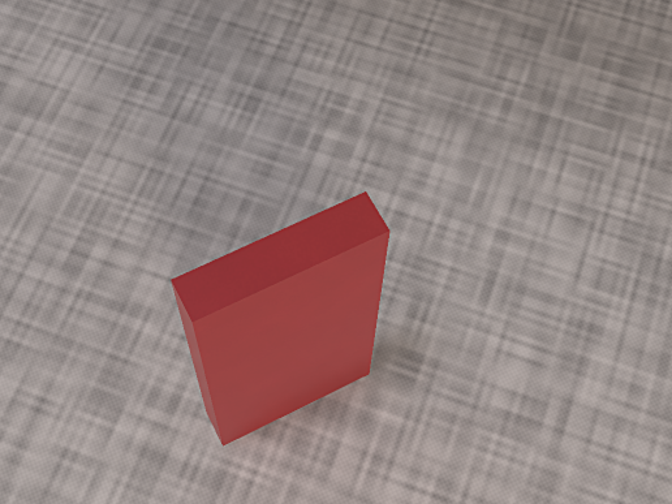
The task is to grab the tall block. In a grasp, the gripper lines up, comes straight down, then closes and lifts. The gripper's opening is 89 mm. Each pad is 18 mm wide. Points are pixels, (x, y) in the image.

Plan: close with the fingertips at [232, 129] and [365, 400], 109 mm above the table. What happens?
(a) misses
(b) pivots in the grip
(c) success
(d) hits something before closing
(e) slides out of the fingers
c
